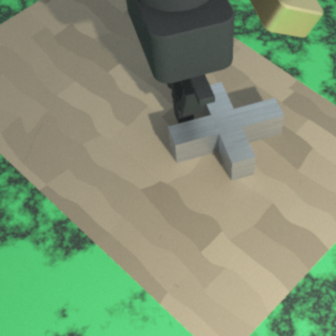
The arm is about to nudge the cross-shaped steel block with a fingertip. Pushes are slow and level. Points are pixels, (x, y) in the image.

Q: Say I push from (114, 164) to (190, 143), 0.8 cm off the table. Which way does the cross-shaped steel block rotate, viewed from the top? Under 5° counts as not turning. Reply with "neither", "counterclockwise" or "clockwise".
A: neither
